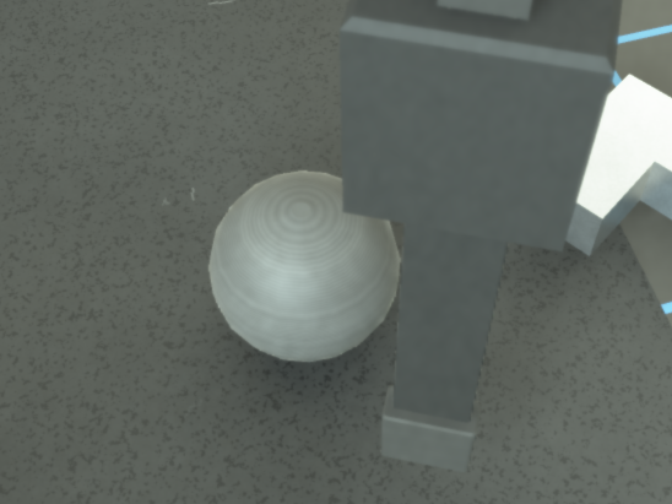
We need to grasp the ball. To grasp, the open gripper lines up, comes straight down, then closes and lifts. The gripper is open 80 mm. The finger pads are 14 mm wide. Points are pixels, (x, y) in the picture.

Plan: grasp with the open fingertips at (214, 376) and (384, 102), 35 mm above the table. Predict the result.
It slips out of the fingers as they lift.
